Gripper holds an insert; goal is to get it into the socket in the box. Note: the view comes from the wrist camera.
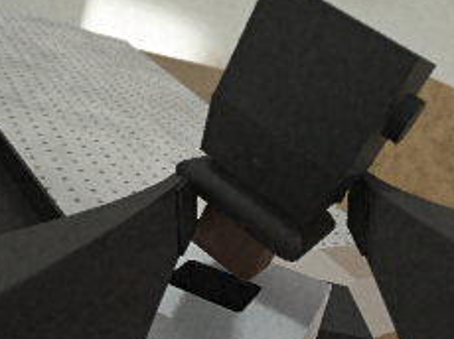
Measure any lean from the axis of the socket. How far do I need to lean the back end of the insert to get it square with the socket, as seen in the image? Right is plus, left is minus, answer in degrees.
-15°

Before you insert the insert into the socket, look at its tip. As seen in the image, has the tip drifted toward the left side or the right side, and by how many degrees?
The left side, 15 degrees

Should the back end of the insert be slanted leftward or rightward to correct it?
It should be slanted leftward.

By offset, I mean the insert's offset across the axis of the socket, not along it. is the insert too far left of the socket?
no

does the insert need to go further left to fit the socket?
yes

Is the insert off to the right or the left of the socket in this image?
The right

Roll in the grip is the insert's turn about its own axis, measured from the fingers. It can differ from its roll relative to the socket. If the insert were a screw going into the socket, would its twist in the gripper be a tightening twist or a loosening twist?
It would be a tightening twist of 28 degrees.

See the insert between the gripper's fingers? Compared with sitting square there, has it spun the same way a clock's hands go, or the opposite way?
It has spun the same way as a clock's hands, by 28°.

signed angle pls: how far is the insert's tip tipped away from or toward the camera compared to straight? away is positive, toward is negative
+6°

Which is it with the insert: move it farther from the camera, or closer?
Move it closer to the camera, 10.5 mm.

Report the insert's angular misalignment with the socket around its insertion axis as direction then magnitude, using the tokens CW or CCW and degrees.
CW 5
